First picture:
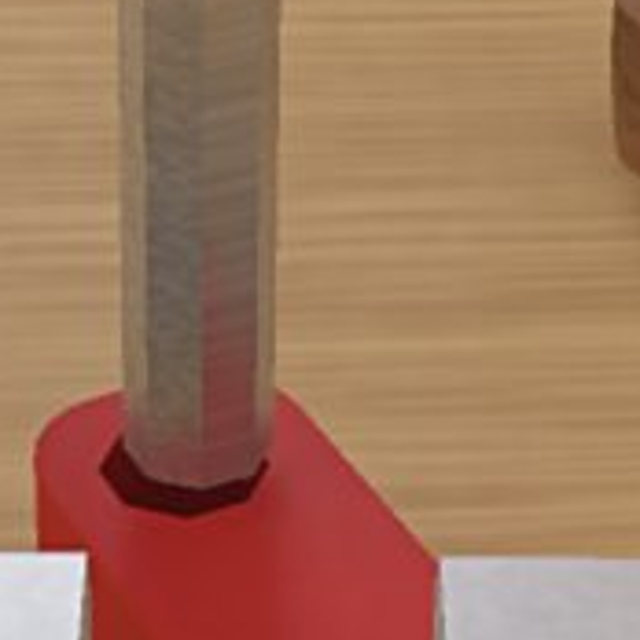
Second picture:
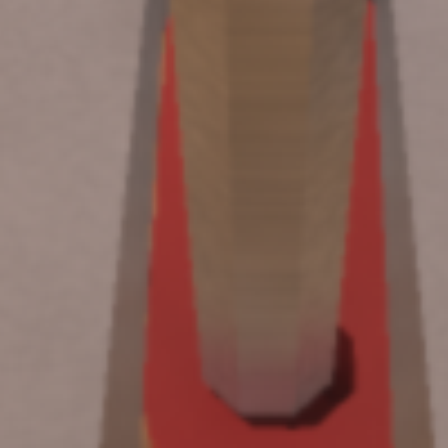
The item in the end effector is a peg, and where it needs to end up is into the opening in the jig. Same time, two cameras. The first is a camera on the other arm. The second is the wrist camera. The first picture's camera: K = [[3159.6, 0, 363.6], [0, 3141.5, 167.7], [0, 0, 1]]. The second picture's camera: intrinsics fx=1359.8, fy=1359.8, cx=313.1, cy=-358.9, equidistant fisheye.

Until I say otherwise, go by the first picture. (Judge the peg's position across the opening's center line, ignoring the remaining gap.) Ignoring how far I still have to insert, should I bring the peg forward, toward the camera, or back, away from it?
I should bring it forward.

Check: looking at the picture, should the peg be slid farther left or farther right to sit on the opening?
Farther left

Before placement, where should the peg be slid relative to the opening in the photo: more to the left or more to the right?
It should be slid more to the left.

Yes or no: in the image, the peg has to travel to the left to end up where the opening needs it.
Yes
